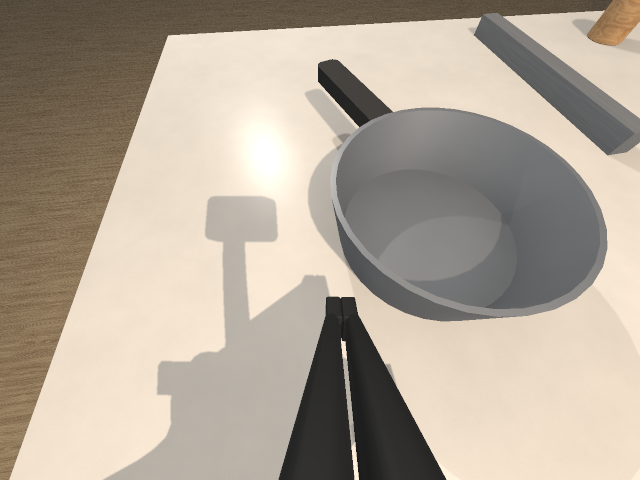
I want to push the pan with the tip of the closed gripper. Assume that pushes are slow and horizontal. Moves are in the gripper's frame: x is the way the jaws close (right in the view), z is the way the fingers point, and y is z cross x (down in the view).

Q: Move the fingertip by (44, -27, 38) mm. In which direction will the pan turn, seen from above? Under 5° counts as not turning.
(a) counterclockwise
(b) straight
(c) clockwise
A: b

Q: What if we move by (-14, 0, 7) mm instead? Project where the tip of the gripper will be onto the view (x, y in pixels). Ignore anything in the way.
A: (312, 299)

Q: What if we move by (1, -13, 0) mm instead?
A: (342, 287)

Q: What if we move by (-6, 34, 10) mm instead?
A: (327, 341)

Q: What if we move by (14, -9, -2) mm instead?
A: (369, 296)
